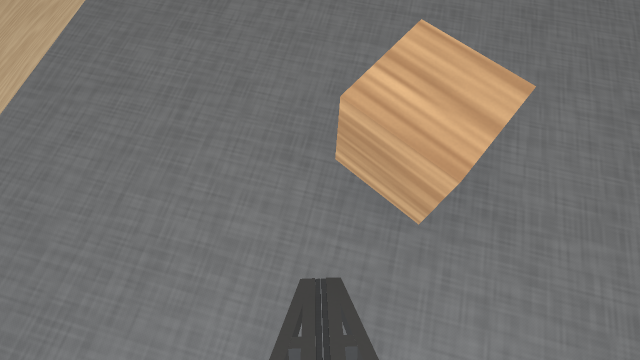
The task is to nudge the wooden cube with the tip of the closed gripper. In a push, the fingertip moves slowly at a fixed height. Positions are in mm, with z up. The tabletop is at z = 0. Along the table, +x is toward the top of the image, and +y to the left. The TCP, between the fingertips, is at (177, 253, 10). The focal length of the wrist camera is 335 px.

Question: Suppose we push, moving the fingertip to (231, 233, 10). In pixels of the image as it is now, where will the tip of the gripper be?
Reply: (374, 130)

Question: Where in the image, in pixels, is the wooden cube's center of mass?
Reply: (419, 128)

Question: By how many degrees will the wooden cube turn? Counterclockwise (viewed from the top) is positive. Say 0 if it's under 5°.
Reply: -29

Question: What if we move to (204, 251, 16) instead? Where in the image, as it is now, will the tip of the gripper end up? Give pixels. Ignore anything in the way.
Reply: (325, 194)
